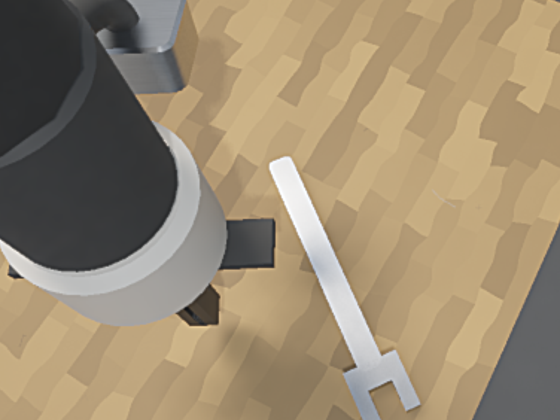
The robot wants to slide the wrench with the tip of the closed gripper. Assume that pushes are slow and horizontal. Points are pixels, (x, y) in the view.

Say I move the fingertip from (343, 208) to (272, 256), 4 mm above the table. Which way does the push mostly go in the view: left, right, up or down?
left

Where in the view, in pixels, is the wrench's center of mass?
(338, 293)

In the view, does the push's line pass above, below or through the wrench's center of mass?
Above it

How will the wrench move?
It slides, and turns counterclockwise by about 25° (seen from above).
